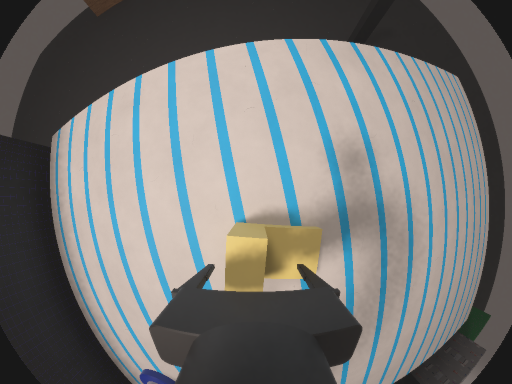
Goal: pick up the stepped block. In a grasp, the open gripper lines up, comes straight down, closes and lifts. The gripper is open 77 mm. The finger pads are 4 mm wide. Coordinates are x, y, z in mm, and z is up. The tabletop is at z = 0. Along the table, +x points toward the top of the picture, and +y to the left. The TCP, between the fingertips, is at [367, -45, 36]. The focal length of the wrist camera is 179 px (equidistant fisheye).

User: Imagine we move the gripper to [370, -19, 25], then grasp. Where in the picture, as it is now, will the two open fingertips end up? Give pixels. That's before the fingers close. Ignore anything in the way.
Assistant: [192, 257] and [268, 260]

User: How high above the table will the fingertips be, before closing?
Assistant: 25 mm

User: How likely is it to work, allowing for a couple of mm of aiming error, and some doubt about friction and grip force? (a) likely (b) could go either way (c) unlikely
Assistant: a

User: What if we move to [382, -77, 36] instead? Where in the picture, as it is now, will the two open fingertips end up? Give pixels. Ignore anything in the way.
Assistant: [248, 251] and [329, 248]

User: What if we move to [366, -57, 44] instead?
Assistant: [226, 271] and [311, 269]

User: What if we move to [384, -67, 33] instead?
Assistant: [237, 248] and [319, 246]
